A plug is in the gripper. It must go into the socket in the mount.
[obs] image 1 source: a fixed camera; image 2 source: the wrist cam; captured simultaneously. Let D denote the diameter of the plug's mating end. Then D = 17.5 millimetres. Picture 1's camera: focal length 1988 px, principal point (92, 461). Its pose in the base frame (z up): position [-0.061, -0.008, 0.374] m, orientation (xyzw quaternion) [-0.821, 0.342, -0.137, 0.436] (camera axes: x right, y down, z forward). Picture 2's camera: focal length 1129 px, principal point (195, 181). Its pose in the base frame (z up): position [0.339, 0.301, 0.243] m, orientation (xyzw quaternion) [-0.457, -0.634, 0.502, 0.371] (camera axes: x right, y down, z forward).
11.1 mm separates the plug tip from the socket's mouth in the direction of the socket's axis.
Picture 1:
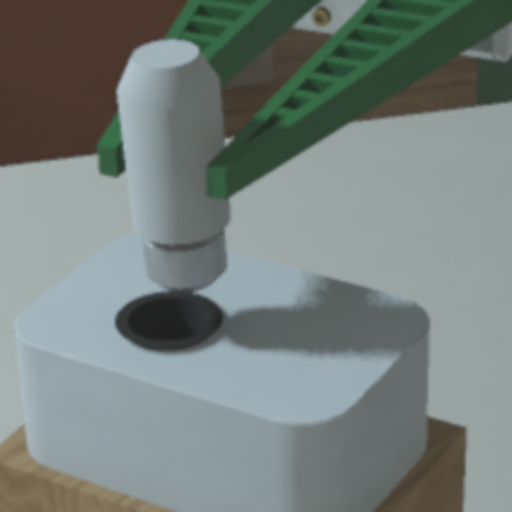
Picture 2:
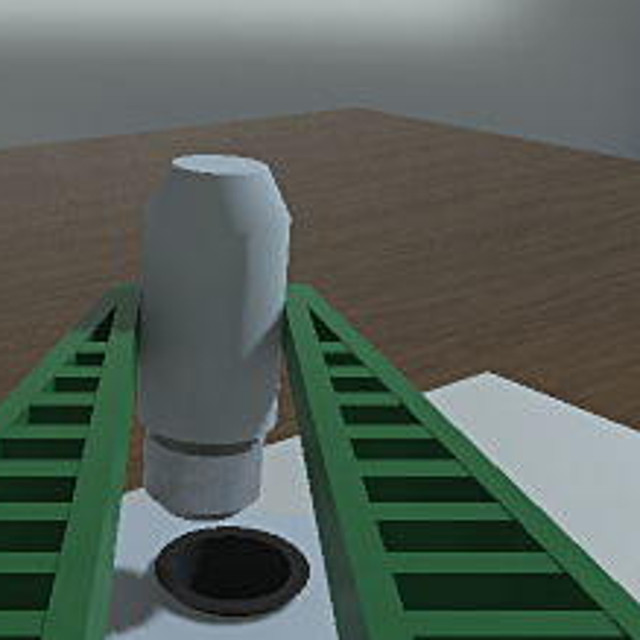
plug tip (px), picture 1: (187, 277)
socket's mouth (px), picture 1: (168, 318)
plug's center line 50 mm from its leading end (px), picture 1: (165, 60)
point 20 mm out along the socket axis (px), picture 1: (164, 238)
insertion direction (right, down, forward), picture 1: [0.07, 0.81, 0.58]
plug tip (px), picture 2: (201, 501)
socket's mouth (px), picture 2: (232, 566)
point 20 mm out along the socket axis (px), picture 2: (234, 445)
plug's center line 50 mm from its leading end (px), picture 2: (219, 173)
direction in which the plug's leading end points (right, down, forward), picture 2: [-0.05, 0.98, 0.21]
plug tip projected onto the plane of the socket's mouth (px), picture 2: (200, 568)
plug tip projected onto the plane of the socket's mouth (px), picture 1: (190, 322)
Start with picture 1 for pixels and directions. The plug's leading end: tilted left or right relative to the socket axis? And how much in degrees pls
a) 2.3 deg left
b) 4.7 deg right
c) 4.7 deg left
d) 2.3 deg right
d
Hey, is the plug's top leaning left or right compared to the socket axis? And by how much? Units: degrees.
left, 2.3 deg
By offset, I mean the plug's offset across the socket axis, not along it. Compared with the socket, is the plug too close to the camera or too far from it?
Too close
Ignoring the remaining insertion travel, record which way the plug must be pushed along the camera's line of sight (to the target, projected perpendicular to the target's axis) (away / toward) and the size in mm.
Away, 1.9 mm
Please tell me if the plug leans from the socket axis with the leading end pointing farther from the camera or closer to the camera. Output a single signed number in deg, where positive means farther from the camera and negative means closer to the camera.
-0.4
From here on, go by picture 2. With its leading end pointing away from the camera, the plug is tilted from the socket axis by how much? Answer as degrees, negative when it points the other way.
-0.9
